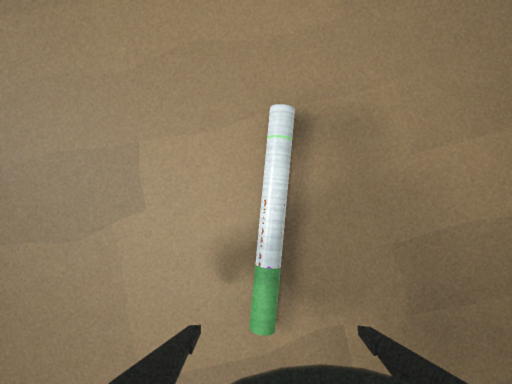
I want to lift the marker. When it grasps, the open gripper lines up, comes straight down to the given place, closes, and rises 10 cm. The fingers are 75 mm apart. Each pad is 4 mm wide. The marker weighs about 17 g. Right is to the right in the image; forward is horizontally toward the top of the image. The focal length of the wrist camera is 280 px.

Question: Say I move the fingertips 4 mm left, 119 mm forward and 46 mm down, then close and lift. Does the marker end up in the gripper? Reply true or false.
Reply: true

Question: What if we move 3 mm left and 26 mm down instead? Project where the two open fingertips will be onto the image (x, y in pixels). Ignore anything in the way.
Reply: [204, 307] and [335, 308]

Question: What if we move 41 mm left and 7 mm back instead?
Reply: [116, 343] and [272, 345]
